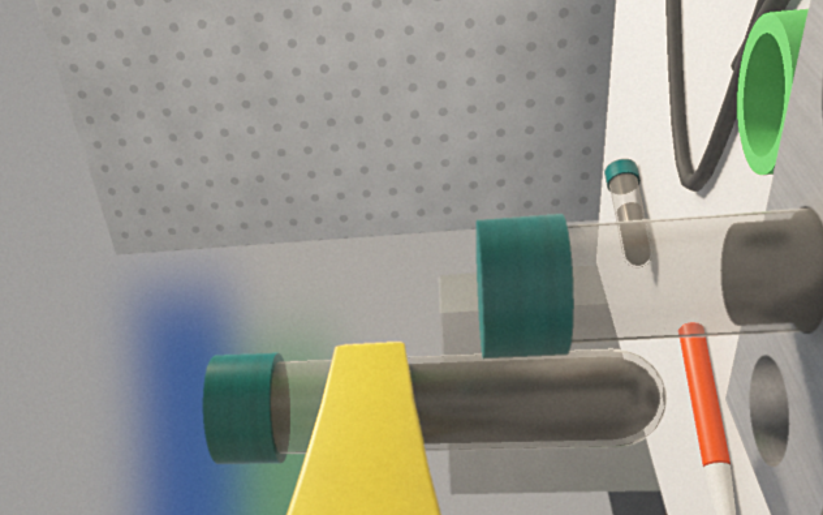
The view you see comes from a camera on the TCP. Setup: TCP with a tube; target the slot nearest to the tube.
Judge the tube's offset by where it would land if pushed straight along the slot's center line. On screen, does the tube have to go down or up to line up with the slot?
Down
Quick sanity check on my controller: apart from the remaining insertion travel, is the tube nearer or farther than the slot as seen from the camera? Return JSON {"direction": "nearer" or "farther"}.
{"direction": "farther"}
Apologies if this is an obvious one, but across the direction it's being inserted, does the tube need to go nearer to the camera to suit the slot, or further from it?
nearer
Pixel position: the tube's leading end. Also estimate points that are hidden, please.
(664, 396)
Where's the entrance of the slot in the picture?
(768, 410)
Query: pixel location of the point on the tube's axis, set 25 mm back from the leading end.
(480, 402)
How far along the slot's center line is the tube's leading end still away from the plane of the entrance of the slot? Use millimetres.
10.6 mm
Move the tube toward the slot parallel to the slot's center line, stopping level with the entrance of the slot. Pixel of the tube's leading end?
(746, 393)
